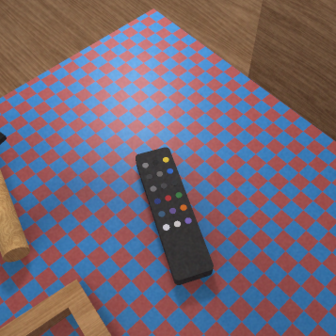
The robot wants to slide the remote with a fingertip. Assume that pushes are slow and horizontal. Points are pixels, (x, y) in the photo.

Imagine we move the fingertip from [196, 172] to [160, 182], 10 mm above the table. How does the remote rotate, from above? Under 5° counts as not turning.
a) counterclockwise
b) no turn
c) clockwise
a
